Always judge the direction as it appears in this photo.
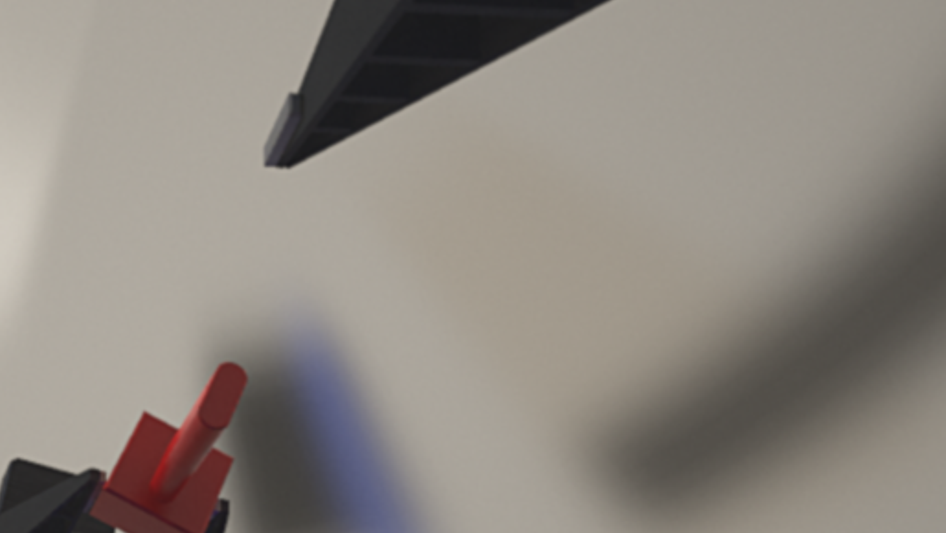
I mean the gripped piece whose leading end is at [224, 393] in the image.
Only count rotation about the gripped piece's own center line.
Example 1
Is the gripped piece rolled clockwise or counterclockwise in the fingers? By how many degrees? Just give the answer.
20° clockwise
